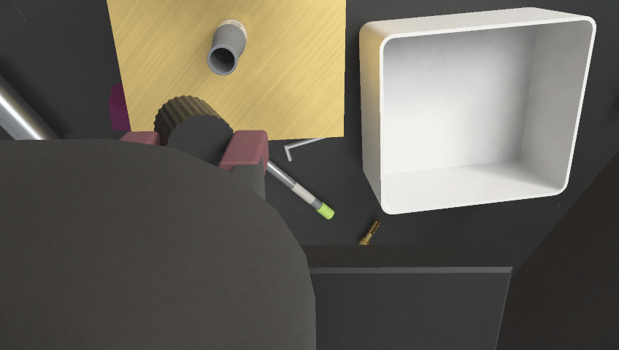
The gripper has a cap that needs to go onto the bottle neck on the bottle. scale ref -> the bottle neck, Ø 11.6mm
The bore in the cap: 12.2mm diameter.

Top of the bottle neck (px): (222, 60)
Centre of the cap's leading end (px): (186, 125)
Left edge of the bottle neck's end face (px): (206, 60)
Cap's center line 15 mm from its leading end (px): (198, 142)
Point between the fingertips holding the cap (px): (198, 146)
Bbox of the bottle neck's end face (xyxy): [206, 45, 237, 75]
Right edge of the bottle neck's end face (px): (237, 60)
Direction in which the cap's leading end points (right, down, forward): [-0.43, -0.37, 0.82]

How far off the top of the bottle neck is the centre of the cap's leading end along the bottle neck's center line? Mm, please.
Can't tell exactly when looking along the axis: about 45 to 64 mm. A side view would settle it.
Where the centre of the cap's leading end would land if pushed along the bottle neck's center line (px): (205, 82)

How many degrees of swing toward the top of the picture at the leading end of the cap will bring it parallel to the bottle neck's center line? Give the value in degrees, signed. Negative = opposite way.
1

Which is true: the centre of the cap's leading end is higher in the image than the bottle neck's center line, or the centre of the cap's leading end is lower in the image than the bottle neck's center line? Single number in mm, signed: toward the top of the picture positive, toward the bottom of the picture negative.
-8.2

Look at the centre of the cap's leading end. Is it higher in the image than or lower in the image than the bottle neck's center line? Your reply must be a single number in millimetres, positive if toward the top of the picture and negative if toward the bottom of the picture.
-8.2

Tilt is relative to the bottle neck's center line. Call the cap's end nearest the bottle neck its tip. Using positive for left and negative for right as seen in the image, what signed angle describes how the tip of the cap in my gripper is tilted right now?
20°

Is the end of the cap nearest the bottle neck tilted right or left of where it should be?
left
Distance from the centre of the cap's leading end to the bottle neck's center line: 10.8 mm
